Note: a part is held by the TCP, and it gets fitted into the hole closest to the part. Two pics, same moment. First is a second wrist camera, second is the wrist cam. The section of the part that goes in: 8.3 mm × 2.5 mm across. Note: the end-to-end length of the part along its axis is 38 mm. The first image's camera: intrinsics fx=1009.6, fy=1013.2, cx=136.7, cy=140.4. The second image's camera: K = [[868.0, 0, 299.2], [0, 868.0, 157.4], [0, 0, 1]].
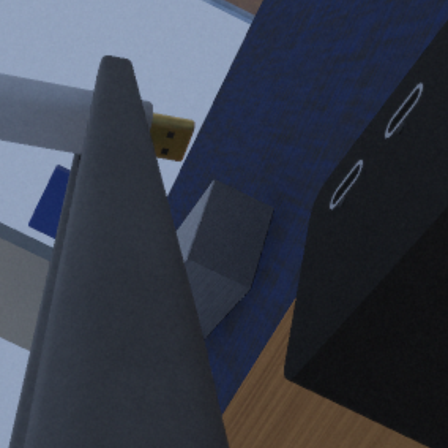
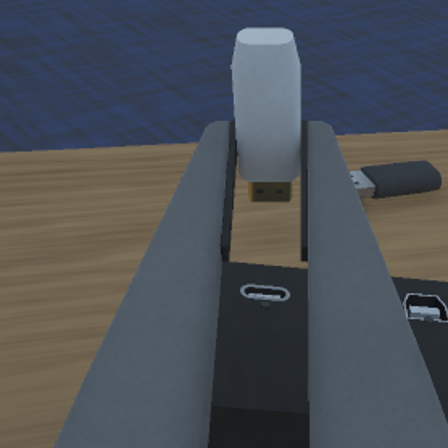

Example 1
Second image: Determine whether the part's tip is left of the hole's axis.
yes
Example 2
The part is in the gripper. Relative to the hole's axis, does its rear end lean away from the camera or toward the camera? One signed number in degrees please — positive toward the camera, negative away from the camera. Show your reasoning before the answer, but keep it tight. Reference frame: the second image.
If it were straight, the part would be seen about 59° from end-on
It's seen about 44° from end-on
Its rear end leans 59 - 44 = 15° toward the camera, so its tip points away from the camera
=> +15
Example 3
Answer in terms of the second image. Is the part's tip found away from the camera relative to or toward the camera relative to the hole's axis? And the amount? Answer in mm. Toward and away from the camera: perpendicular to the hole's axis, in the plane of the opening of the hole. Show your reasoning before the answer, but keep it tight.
The second image: tip at [270, 198], hole at [265, 292]
The first image: tip at [187, 141], hole at [346, 184]
Let g be the gap along the axis, d the offset away from the second image's camera, and s the offset to the right in the second image
s ≈ -1.5 mm
In the second image it looks 17.7 mm out along the axis: 0.8 g + 0.6 d = 17.7
In the first image it looks 4.8 mm across the axis (down is positive): -0.66 d - 0.75 s = 4.8
Solving: g = 26.3 mm, d = -5.6 mm
=> 5.6 mm toward
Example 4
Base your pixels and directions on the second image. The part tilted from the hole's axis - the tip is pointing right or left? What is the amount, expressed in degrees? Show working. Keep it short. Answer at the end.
Tip at [270, 198]
30 mm back along its center line: [266, 74]
If it were straight, that would be at [290, 52]
The difference has a component of 20.0 px left
At about 5.85 px/mm, that's 20.0 / 5.85 = 3.4 mm
Its rear end leans asin(3.4 / 30) = 7° that way, so its tip points right
=> 7° right
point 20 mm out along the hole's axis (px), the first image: [235, 130]
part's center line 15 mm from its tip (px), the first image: [94, 124]
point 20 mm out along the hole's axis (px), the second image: [276, 212]
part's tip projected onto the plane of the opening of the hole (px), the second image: [255, 308]
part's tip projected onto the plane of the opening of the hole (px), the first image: [337, 214]
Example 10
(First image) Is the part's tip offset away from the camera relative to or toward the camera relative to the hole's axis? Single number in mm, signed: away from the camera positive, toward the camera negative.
-3.1
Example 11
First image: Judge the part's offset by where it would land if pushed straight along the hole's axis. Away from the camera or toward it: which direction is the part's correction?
Away from the camera.
